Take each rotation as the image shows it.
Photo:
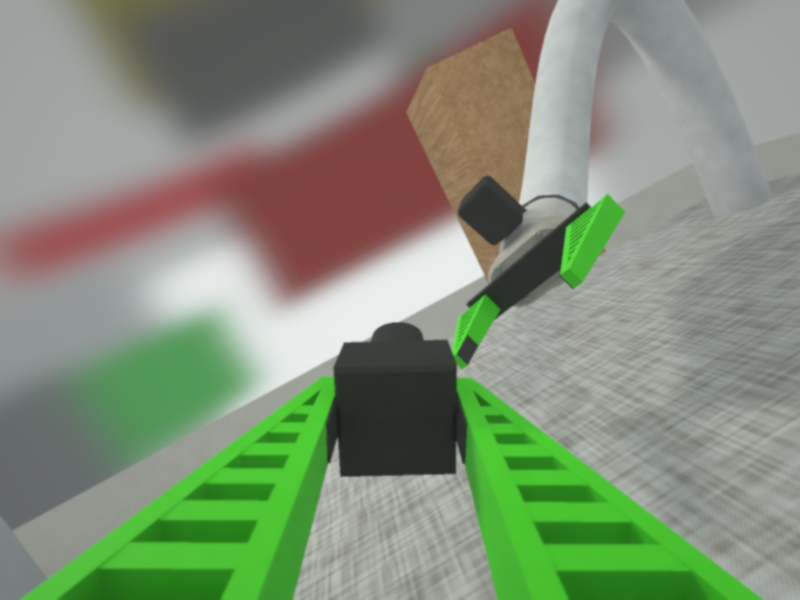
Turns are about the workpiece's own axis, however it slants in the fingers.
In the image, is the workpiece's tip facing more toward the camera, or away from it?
away

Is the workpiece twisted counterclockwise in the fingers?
yes

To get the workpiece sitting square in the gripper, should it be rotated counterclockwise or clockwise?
clockwise
